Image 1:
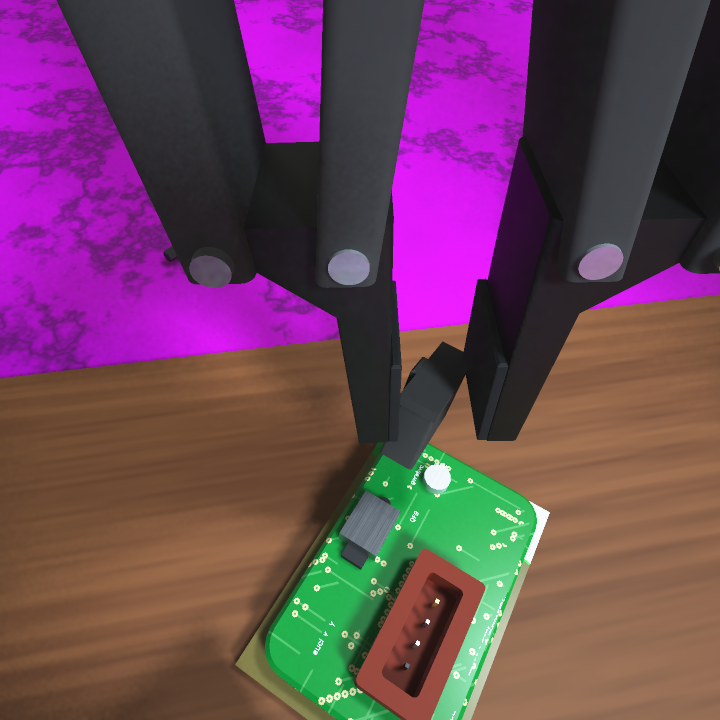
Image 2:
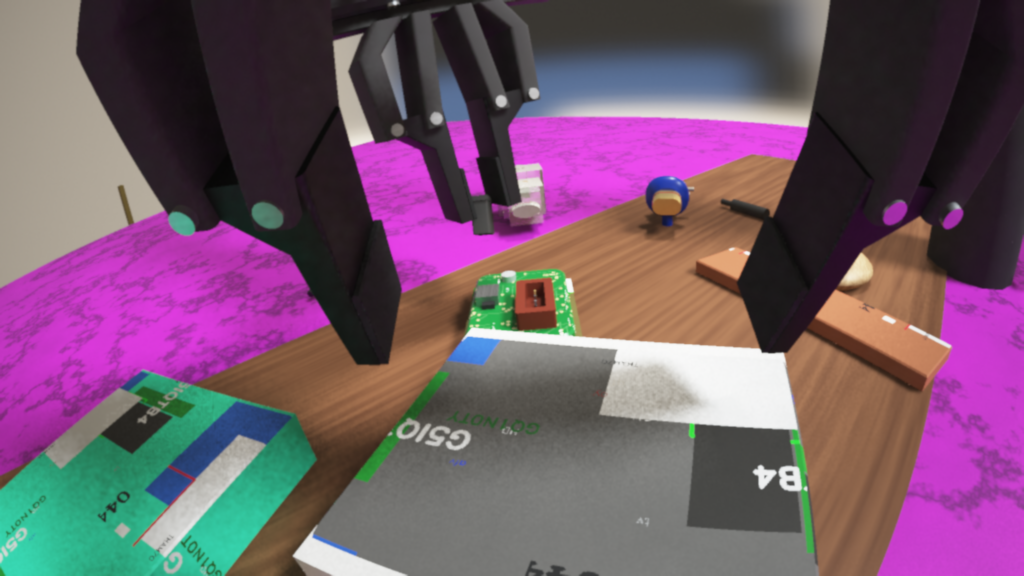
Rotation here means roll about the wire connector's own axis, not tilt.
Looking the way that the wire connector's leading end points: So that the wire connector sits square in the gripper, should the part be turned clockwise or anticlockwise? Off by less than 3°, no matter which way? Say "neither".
anticlockwise
